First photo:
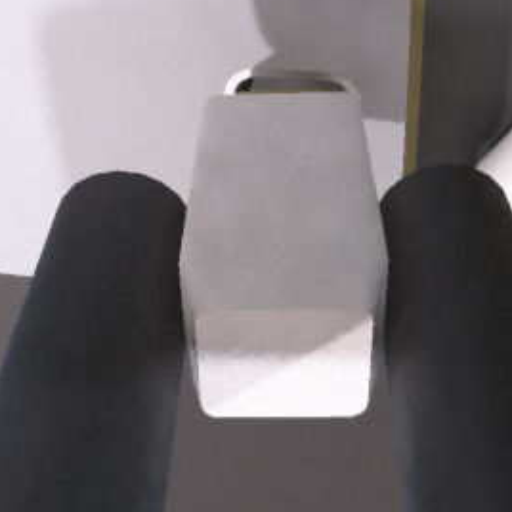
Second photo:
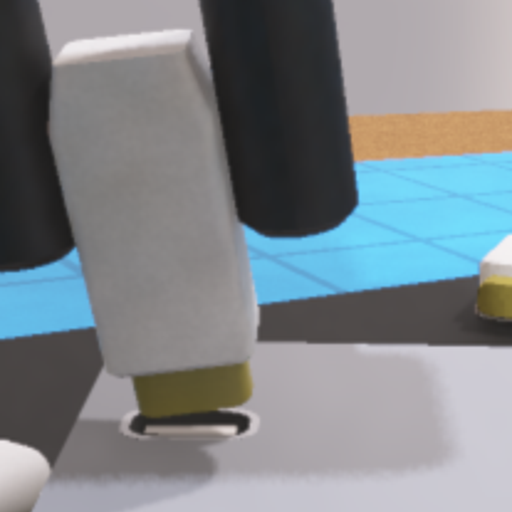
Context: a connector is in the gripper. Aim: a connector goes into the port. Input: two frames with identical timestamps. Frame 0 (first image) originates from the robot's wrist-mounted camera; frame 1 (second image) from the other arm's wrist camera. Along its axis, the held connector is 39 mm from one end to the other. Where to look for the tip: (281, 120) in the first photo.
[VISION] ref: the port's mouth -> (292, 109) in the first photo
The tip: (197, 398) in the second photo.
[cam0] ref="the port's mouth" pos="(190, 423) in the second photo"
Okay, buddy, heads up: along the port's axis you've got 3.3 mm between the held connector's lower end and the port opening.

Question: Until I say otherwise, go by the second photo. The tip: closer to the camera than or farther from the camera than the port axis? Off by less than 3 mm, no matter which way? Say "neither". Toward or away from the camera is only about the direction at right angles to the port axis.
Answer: neither
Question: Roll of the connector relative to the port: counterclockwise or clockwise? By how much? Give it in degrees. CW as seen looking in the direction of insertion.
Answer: 0°
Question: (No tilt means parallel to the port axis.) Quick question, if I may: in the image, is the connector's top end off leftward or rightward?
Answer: It is off 10° leftward.
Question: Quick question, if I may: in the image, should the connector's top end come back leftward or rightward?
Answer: It should come back 10° rightward.
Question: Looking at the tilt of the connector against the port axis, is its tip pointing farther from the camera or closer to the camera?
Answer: farther
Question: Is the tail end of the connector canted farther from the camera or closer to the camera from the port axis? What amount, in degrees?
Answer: closer, 7°
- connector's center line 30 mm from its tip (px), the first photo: (283, 291)
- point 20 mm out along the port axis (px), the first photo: (263, 228)
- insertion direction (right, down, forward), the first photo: [0.25, -0.61, 0.75]
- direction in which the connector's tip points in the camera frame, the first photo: [0.11, -0.50, 0.86]
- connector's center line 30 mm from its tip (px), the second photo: (142, 135)
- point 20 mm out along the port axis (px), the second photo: (188, 248)
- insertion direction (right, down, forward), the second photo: [-0.06, 0.95, 0.32]
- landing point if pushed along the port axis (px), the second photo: (197, 425)
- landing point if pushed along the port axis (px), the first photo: (285, 103)
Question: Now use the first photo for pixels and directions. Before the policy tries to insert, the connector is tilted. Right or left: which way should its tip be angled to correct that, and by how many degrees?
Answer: Right, 7 degrees
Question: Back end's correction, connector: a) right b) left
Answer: b
